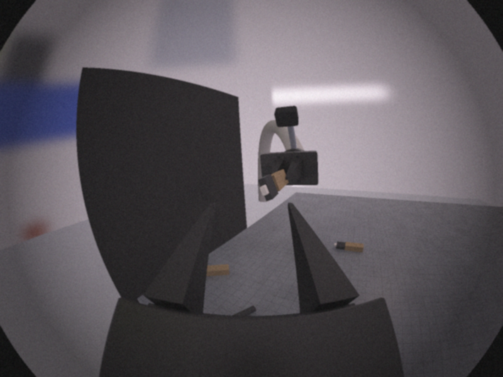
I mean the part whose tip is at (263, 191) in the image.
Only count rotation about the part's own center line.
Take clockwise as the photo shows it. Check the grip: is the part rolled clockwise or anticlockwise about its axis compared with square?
Anticlockwise

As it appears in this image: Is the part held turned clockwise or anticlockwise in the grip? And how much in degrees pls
19° anticlockwise

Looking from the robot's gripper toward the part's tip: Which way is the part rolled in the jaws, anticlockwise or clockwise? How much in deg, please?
19° clockwise
